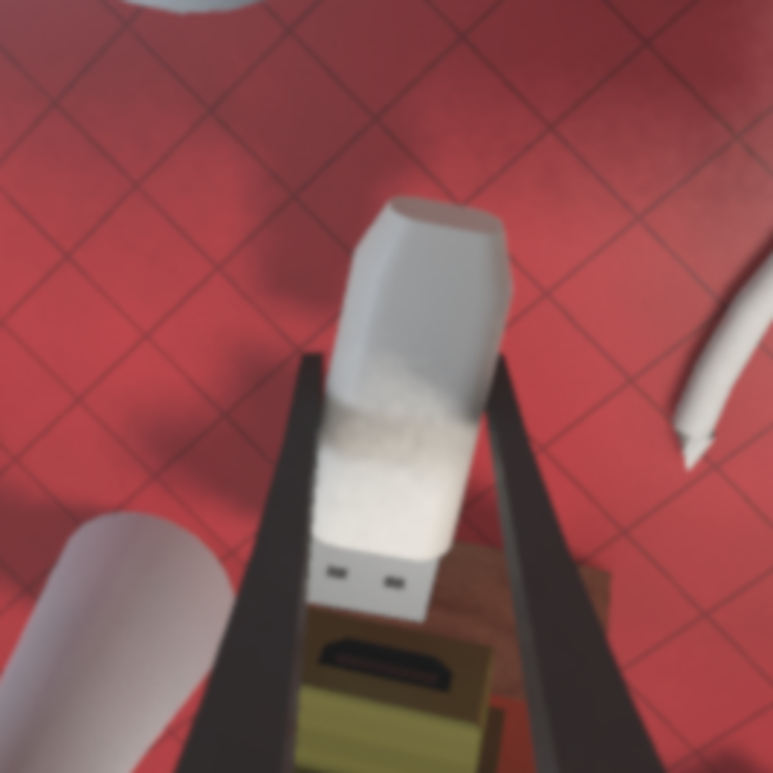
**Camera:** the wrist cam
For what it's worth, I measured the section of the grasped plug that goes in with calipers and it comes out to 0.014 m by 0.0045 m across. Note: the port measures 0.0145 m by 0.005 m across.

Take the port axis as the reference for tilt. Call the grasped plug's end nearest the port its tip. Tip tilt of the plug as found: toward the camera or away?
As found, the tip is tilted 2° toward the camera.
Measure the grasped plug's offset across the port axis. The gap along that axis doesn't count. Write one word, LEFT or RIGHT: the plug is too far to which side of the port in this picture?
LEFT
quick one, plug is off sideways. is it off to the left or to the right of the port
to the left
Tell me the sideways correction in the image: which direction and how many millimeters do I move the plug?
Right, 3.7 mm
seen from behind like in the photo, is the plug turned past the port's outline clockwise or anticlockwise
anticlockwise
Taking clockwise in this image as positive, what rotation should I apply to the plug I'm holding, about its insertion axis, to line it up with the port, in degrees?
+12°
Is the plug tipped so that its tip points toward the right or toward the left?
Its tip points toward the left.
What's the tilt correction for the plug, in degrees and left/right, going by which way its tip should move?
7° right
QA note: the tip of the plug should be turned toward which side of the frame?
Right
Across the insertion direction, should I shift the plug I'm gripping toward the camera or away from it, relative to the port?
I should shift it toward the camera.
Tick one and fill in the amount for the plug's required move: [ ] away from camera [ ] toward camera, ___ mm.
Toward camera, 0.9 mm
